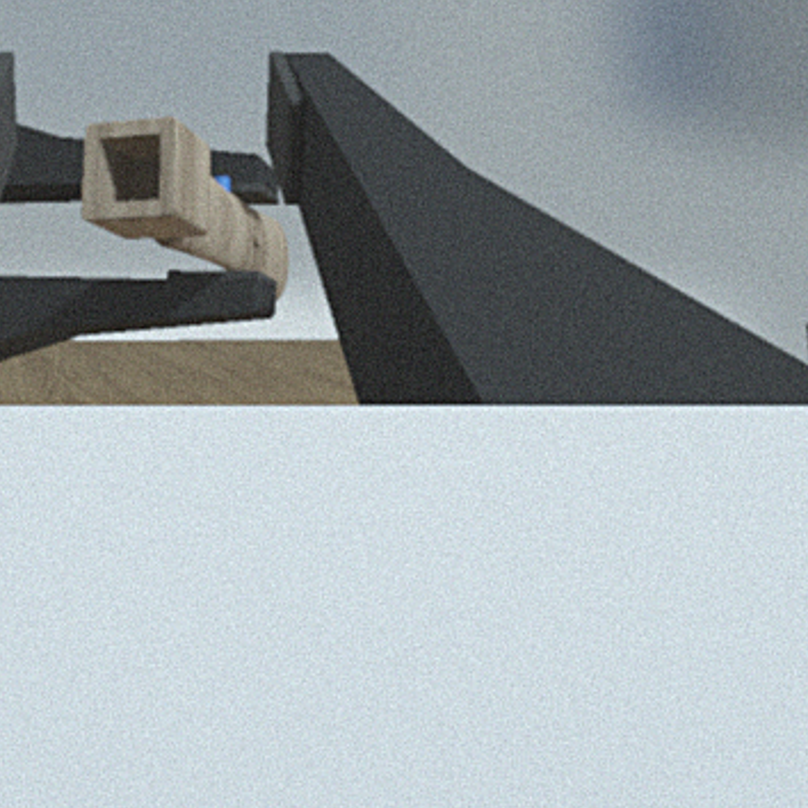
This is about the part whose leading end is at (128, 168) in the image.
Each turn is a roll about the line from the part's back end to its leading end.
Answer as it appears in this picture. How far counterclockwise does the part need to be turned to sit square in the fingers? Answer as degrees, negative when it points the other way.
-2
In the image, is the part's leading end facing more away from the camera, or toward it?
Toward
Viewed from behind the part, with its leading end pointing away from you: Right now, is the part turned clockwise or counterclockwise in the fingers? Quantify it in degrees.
Clockwise, 2°
